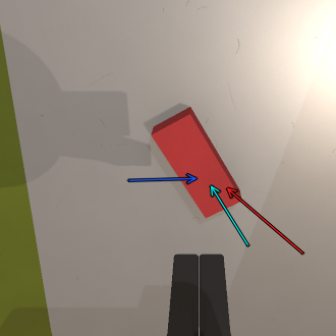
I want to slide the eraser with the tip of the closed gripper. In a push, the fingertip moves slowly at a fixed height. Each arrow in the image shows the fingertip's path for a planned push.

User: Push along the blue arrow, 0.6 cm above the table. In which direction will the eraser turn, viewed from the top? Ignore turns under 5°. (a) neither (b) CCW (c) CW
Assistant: b
